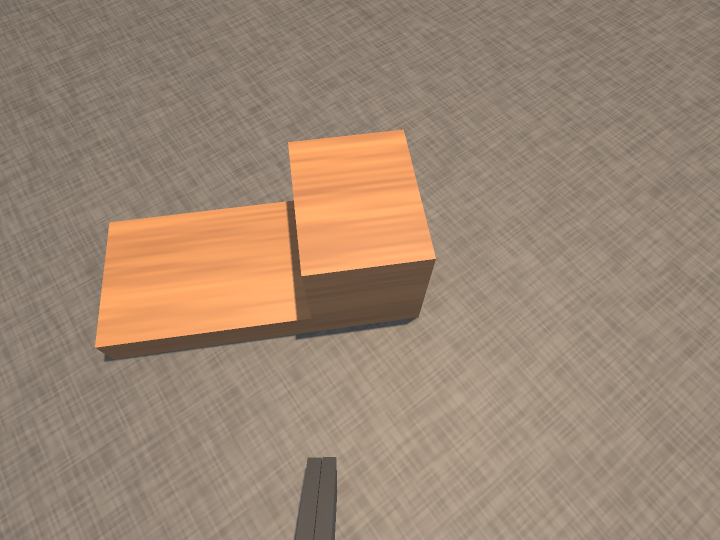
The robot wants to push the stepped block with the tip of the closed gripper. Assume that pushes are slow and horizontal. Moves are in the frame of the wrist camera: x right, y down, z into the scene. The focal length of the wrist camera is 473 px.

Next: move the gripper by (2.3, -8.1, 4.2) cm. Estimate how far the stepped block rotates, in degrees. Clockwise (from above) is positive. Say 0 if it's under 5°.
-41

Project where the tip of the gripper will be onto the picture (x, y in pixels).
(394, 200)

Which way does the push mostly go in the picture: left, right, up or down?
up

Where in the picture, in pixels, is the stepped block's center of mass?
(303, 249)

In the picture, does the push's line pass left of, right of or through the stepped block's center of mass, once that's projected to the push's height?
Right of it

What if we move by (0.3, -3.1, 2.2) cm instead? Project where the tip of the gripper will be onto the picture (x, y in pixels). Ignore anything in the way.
(336, 347)

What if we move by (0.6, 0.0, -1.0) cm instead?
(343, 488)
